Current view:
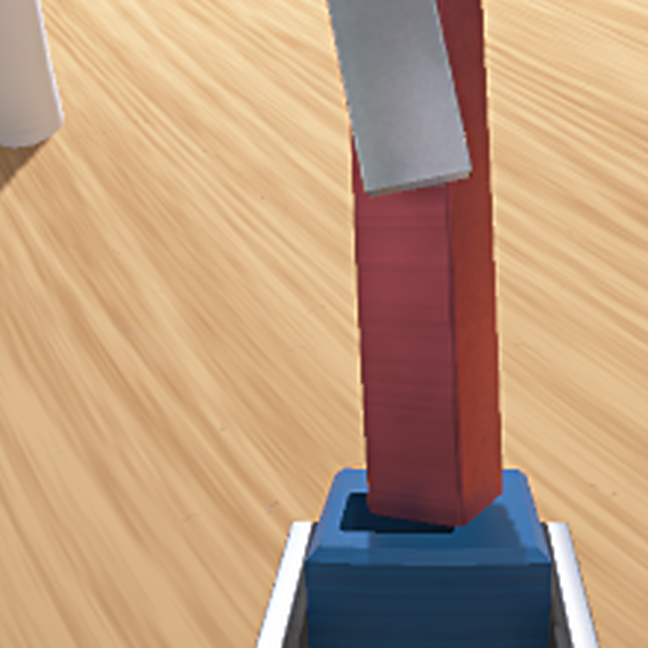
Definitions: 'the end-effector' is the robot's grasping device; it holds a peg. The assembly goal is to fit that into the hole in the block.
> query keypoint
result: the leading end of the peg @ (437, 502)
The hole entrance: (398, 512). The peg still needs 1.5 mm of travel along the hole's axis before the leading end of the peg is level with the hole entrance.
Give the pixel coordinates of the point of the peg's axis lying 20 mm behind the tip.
(431, 372)
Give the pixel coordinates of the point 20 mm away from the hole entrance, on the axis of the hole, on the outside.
(397, 382)
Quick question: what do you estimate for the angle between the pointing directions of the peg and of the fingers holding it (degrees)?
10
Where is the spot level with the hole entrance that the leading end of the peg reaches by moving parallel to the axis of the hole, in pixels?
(437, 511)
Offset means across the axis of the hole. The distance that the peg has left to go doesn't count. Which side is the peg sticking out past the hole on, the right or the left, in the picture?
right
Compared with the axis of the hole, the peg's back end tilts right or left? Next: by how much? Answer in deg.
2 deg left
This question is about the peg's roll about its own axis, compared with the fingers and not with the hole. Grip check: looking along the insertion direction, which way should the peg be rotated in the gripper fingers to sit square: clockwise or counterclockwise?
Counterclockwise
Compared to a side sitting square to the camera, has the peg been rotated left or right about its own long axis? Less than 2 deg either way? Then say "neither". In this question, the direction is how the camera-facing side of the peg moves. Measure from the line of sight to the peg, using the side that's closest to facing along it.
left
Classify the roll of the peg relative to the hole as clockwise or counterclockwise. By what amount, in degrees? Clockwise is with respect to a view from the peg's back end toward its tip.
26 deg clockwise
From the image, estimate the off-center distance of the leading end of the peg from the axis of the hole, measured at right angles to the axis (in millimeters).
5.6
